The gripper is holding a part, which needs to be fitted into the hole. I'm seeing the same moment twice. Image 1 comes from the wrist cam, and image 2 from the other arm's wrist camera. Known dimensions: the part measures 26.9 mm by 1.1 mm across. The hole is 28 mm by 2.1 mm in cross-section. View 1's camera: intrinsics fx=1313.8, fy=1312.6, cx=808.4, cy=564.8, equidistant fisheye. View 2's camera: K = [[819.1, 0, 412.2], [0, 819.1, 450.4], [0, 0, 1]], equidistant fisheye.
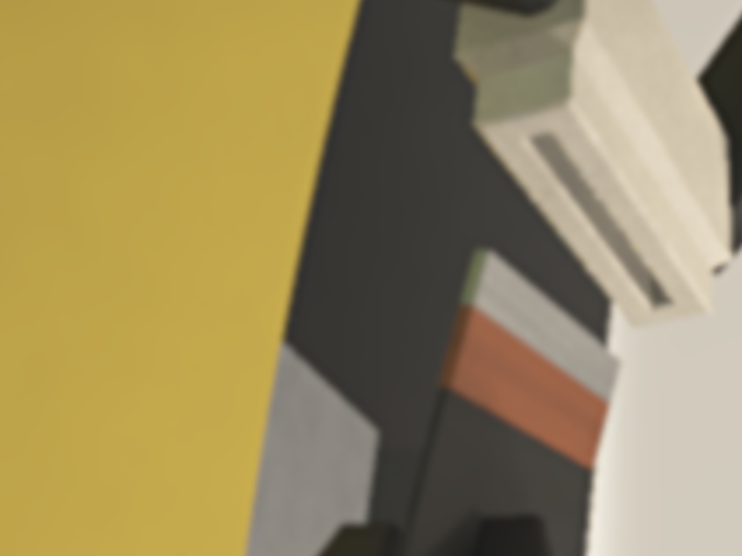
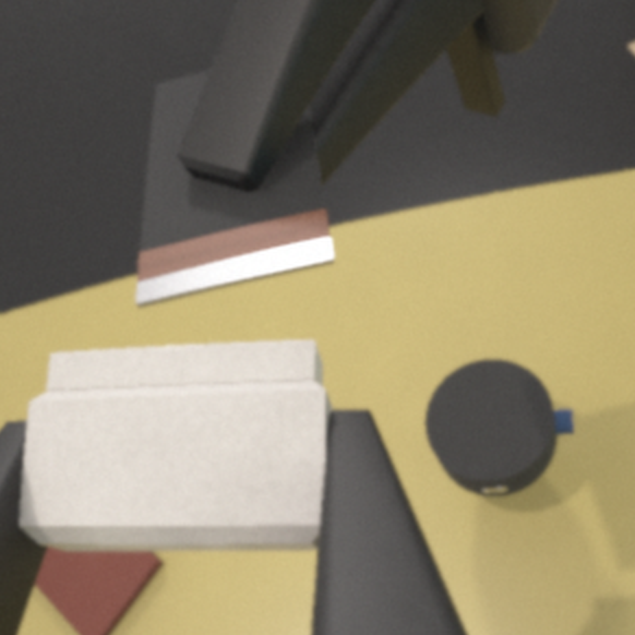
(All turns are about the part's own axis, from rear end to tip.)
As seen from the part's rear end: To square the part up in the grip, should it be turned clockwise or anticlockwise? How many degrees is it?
11.4° clockwise

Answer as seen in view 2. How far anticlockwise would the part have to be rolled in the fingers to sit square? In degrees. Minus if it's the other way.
11.4

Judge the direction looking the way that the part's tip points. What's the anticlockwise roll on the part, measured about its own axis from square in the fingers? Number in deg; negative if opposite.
11.4
